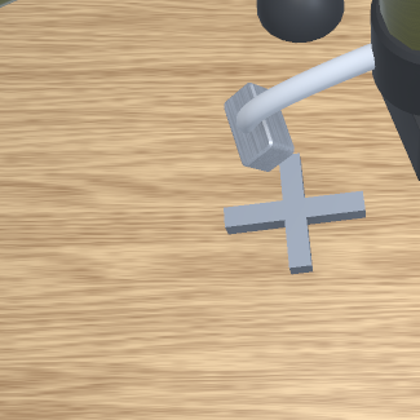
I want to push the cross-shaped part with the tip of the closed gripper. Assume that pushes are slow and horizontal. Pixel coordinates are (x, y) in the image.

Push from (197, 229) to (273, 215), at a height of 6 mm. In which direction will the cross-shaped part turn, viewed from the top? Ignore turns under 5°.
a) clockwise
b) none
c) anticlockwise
b
